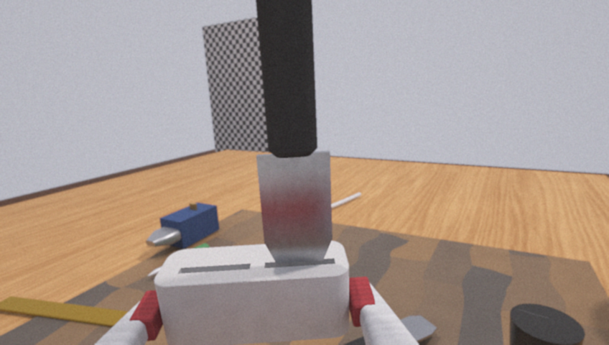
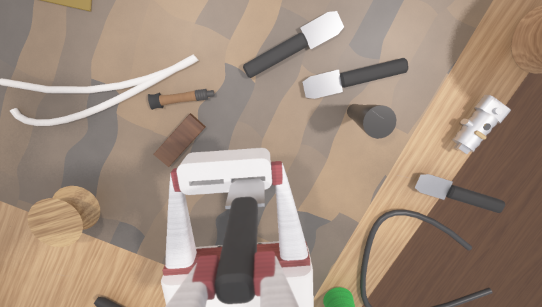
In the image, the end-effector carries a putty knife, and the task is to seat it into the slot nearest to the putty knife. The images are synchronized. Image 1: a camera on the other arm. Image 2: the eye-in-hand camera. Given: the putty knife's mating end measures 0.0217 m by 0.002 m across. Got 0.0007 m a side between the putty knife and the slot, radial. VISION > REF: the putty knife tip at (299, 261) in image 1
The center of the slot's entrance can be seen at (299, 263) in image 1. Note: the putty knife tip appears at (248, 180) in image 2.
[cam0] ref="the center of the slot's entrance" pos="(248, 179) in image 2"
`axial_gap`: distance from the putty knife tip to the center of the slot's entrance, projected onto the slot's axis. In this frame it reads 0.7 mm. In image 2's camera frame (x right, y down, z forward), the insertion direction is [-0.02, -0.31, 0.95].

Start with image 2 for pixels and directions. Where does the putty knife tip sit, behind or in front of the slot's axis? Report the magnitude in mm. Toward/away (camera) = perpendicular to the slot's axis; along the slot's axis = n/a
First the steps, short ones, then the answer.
Image 2: tip at (248, 180), slot at (248, 179)
Image 1: tip at (299, 261), slot at (299, 263)
Let g be the gap along the axis, d the offset away from image 2's camera, and s the offset to the right in image 2
s ≈ 0.0 mm
In image 2 it looks 0.3 mm out along the axis: 0.4 g + 0.92 d = 0.3
In image 1 it looks 0.6 mm out along the axis: 0.85 g - 0.52 d - 0.11 s = 0.6
Solving: g = 0.7 mm, d = 0.0 mm
=> 0.0 mm
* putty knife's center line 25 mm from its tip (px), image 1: (295, 189)
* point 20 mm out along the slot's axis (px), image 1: (296, 206)
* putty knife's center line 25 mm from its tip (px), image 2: (246, 197)
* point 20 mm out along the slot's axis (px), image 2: (246, 192)
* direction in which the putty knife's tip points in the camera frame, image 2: [-0.02, -0.31, 0.95]
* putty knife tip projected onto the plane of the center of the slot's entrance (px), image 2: (248, 179)
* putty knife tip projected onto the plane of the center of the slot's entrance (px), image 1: (299, 263)
